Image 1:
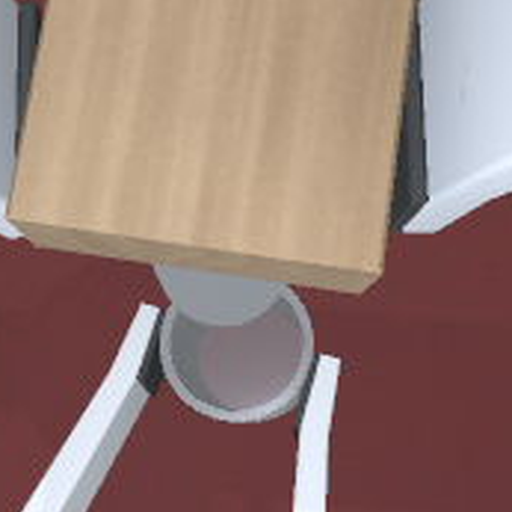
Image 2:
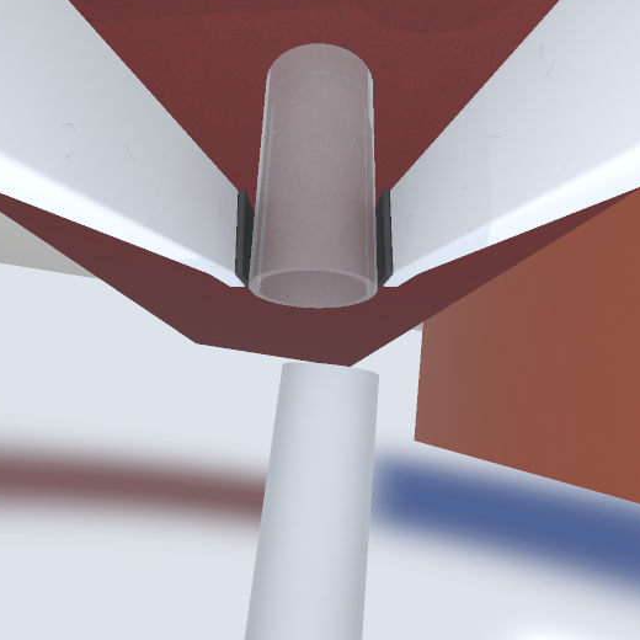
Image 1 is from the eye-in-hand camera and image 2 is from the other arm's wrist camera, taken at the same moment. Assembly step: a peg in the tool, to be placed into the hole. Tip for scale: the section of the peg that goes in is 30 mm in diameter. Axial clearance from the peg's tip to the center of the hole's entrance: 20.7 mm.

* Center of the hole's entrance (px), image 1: (236, 343)
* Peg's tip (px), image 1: (223, 259)
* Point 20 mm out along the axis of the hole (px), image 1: (229, 336)
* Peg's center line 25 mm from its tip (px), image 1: (223, 241)
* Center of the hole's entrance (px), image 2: (312, 290)
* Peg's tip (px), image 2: (330, 370)
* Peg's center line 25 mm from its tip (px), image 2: (321, 457)
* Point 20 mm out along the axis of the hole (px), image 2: (310, 359)
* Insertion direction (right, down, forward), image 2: [0.03, -0.93, 0.36]
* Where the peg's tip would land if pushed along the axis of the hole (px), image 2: (331, 306)
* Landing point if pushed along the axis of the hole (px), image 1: (230, 272)

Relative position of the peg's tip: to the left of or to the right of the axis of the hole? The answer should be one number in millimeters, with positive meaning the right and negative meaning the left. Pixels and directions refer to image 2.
5.9

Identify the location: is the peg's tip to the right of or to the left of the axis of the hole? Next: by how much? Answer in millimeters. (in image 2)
5.9 mm right

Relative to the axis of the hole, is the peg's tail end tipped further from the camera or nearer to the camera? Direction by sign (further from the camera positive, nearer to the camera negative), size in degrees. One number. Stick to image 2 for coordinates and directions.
1

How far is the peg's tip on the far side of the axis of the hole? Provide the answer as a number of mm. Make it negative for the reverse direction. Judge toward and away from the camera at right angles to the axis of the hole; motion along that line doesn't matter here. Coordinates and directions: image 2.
16.2

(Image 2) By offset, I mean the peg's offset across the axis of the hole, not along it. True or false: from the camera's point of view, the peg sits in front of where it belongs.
False

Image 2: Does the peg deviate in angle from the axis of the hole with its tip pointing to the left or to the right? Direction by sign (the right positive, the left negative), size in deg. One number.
5

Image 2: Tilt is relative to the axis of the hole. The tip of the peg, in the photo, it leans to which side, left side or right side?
right
